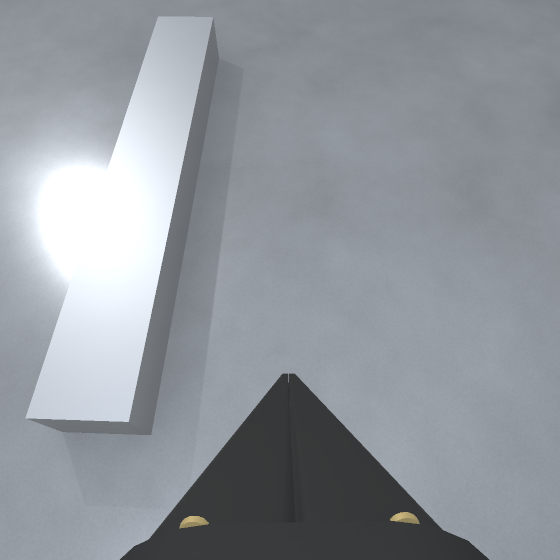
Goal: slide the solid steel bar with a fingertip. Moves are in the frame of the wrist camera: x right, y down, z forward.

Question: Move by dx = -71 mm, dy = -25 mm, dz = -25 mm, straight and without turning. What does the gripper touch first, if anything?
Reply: Nothing
